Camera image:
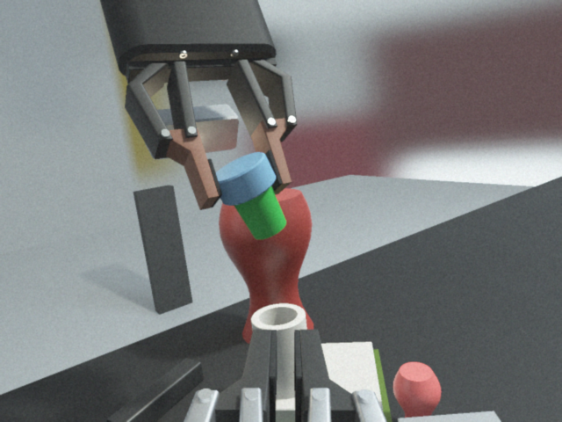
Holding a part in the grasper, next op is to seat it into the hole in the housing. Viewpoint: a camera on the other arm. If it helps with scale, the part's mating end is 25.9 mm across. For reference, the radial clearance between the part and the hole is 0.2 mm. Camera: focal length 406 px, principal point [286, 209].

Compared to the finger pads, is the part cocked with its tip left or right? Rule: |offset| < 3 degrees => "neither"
Right
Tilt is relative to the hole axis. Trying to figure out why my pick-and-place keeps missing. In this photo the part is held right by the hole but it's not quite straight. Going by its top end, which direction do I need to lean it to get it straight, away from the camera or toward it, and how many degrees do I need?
Away from the camera, 11°
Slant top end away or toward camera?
away
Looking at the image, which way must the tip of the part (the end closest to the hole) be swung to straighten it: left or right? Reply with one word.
left
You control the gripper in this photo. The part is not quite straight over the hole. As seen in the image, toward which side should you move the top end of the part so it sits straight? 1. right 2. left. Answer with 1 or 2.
1
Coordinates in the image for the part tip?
[270, 228]
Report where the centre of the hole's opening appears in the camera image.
[278, 315]
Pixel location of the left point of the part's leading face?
[253, 236]
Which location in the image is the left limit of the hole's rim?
[258, 318]
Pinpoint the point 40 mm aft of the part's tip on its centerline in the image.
[241, 175]
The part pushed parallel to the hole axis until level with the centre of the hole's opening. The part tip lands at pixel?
[280, 315]
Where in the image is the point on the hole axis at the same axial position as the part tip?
[267, 229]
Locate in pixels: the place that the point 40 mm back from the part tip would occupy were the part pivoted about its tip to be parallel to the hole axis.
[262, 166]
